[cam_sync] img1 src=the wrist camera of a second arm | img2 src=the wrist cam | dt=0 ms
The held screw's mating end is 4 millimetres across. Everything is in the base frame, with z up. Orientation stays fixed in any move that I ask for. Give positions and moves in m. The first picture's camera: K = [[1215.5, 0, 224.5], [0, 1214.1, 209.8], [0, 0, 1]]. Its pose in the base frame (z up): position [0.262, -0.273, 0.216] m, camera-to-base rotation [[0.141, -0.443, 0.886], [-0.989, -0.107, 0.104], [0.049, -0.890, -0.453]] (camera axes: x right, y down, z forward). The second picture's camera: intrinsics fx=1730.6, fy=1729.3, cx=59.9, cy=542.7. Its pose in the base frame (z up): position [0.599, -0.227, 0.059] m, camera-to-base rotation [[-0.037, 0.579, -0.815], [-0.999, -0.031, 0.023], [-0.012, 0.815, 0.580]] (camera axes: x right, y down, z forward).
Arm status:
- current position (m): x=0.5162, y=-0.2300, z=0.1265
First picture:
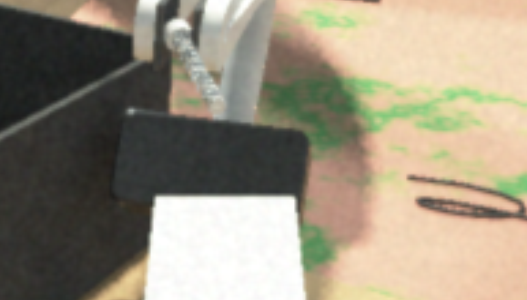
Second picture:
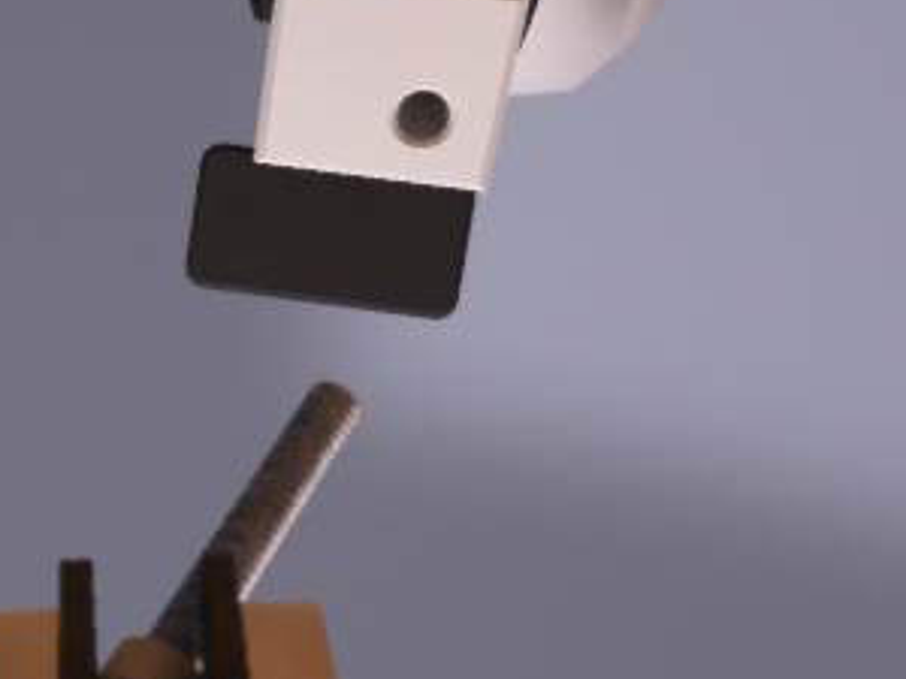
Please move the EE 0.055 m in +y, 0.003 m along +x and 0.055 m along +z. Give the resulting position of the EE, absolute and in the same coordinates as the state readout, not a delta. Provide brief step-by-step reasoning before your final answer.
Now at x=0.5162, y=-0.2300, z=0.1265
Move by x=0.0030, y=0.0550, z=0.0550
x: 0.5162 + 0.0030 = 0.5192
y: -0.2300 + 0.0550 = -0.1750
z: 0.1265 + 0.0550 = 0.1815
So: x=0.5192, y=-0.1750, z=0.1815

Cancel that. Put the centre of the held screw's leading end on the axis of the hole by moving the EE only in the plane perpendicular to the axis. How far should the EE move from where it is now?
x=0.0007, y=-0.0054, z=0.0019
